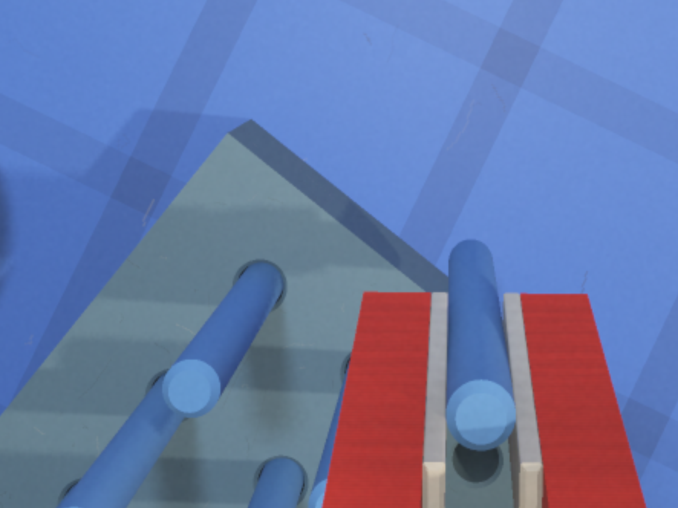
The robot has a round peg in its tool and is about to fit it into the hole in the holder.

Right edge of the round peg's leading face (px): [486, 259]
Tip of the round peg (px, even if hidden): [470, 260]
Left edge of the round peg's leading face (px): [454, 260]
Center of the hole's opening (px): [475, 460]
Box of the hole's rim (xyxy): [452, 437, 499, 484]
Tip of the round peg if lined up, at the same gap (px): [476, 472]
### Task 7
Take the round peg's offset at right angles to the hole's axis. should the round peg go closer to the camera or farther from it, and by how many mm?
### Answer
farther from the camera, 31.7 mm
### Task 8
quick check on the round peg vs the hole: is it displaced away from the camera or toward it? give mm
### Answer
toward the camera, 31.7 mm
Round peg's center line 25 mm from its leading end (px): [473, 304]
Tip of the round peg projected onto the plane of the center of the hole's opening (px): [470, 253]
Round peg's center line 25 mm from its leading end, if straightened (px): [473, 304]
